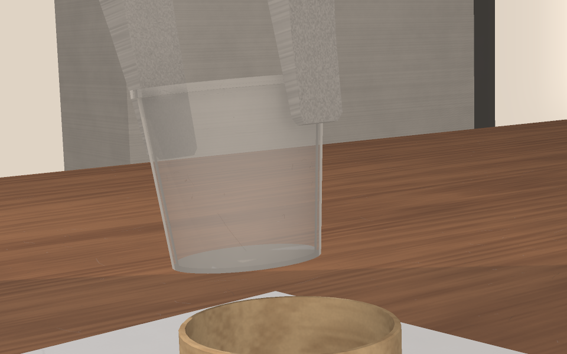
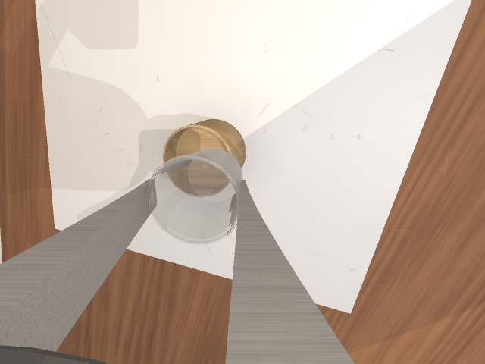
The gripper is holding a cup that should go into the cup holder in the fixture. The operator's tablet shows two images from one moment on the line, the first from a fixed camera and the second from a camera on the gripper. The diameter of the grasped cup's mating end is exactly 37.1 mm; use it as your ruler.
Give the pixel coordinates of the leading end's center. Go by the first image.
(246, 259)
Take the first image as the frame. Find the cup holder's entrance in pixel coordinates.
(289, 323)
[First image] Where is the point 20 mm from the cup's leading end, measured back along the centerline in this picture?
(239, 179)
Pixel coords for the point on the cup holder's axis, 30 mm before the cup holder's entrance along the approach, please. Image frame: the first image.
(285, 197)
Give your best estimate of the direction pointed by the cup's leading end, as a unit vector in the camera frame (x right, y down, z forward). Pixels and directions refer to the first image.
[0.09, 0.99, 0.07]
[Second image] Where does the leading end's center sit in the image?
(214, 176)
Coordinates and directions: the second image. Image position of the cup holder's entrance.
(197, 162)
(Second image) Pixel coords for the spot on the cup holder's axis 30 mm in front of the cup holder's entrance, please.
(178, 175)
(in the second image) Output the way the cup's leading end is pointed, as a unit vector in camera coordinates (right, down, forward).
[0.12, -0.33, 0.94]
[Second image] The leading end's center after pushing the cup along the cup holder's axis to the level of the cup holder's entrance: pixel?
(220, 170)
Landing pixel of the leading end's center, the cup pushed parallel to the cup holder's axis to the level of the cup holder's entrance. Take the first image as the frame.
(248, 308)
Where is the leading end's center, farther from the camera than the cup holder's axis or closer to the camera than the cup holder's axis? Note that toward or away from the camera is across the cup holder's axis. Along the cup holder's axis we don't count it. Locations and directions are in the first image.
farther
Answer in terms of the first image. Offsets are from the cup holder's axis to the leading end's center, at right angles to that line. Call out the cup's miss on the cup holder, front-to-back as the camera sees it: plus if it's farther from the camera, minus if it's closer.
+14.6 mm
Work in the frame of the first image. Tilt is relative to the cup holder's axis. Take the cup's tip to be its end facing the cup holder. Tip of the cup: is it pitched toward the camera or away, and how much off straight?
Toward, 4°
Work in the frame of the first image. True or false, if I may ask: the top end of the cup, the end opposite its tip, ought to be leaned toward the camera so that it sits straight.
True
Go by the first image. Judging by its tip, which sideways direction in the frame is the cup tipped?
Right
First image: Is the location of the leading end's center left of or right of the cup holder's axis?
left
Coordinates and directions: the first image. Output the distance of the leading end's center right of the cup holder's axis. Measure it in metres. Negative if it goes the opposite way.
-0.0098
